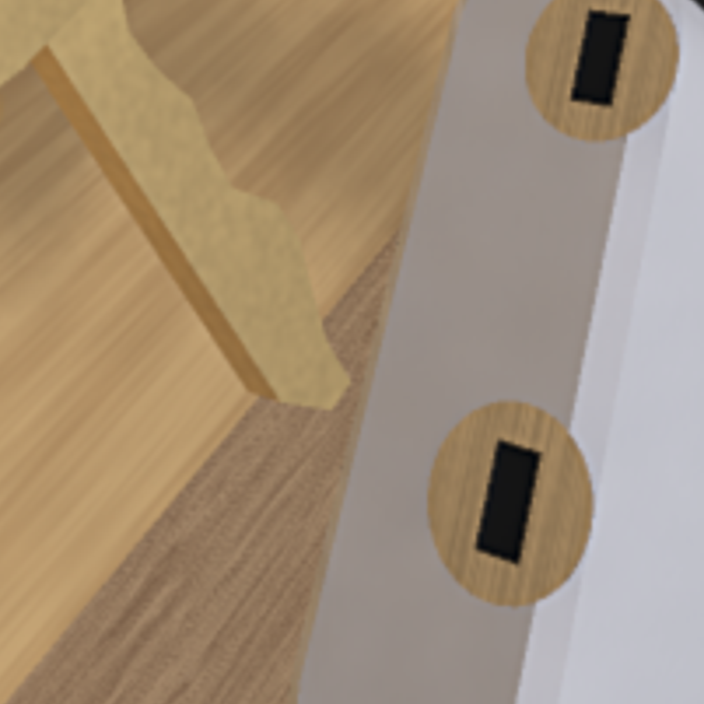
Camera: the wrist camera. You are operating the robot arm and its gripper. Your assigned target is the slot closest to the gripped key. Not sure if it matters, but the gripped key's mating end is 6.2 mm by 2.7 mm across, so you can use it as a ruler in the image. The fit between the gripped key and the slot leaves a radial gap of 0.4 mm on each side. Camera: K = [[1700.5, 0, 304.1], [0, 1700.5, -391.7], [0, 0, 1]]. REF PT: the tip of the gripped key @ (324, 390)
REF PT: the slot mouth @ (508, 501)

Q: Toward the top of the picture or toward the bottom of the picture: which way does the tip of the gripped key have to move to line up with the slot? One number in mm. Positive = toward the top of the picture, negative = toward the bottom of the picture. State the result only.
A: -3
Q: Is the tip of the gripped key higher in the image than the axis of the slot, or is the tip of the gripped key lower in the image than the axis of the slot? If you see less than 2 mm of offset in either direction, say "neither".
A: Higher
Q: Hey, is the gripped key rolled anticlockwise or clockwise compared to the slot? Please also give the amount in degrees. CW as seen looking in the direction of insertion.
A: Clockwise, 3°
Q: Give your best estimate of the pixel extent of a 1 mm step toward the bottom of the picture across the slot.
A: 16.7
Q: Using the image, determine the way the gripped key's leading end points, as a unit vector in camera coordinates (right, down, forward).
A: [0.46, 0.84, 0.27]
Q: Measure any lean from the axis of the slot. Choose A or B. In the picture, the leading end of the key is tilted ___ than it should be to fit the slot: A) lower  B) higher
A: A
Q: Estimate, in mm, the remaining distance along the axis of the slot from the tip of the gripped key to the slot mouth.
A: 29 mm
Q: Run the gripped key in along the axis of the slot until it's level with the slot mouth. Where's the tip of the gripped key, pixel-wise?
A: (549, 457)
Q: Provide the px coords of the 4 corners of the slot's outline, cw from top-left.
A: (497, 438), (542, 452), (519, 566), (474, 549)
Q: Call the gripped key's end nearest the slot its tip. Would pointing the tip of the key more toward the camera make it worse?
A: Yes
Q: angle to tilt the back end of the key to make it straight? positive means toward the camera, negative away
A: +12°
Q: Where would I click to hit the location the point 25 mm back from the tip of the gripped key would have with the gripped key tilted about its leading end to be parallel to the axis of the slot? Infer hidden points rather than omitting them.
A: (30, 303)
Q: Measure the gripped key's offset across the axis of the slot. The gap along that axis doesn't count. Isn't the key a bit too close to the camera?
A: Yes
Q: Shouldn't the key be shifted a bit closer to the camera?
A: No
